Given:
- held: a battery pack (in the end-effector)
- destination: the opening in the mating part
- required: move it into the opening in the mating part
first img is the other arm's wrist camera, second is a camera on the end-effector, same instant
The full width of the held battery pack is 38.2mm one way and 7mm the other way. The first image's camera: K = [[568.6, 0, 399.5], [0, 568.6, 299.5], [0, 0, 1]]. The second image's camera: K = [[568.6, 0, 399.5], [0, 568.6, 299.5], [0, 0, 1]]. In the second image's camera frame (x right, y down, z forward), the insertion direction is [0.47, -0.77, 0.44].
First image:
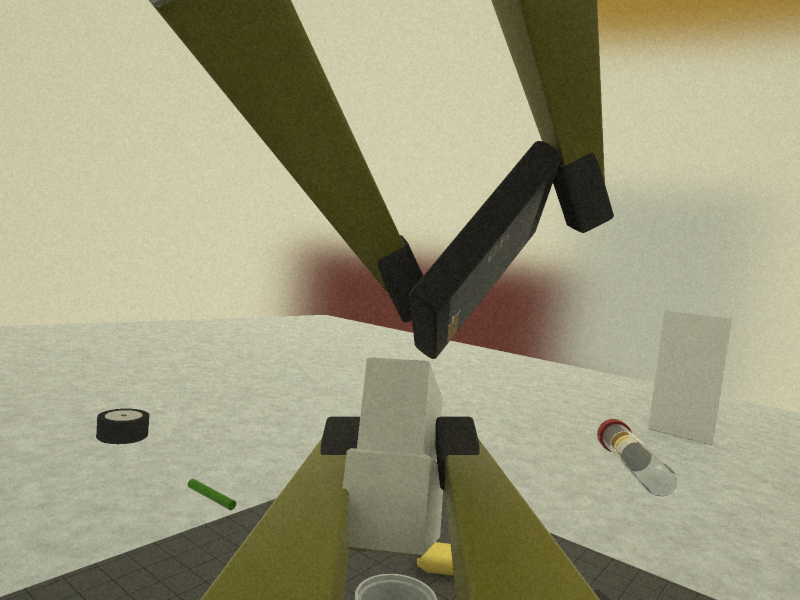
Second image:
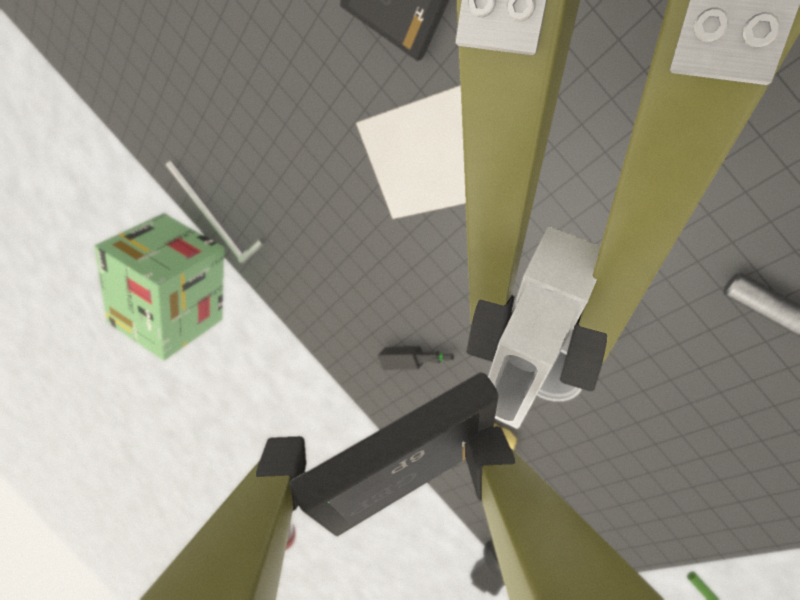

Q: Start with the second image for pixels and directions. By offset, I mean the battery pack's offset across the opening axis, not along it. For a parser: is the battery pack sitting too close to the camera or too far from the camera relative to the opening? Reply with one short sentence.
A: It is too close to the camera.
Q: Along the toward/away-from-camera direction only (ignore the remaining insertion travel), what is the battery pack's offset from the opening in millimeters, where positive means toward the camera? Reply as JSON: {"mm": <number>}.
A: {"mm": 6.8}
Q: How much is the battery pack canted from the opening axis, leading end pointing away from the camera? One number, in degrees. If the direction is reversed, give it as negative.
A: -5.7
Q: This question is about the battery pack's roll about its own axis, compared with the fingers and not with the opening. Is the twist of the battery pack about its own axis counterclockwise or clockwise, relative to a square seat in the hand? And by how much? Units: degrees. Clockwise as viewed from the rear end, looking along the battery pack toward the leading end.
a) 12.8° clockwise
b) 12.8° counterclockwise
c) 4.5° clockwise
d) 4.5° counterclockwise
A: b
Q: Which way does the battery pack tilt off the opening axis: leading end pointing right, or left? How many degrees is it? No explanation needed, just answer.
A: 32.8° right
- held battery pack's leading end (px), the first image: [422, 331]
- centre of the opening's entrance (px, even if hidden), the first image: [410, 380]
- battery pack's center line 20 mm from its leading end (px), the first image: [475, 266]
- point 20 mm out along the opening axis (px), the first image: [417, 298]
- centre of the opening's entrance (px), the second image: [509, 391]
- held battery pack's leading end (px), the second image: [487, 410]
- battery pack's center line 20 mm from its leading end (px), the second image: [413, 454]
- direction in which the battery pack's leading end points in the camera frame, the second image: [0.87, -0.46, 0.18]
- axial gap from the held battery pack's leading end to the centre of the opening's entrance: 9.8 mm
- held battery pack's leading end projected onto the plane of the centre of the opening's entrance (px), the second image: [503, 376]
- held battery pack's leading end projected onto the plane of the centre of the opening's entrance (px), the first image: [419, 374]
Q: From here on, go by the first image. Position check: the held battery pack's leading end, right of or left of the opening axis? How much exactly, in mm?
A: 1.8 mm right
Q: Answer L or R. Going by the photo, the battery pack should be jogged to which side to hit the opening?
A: L
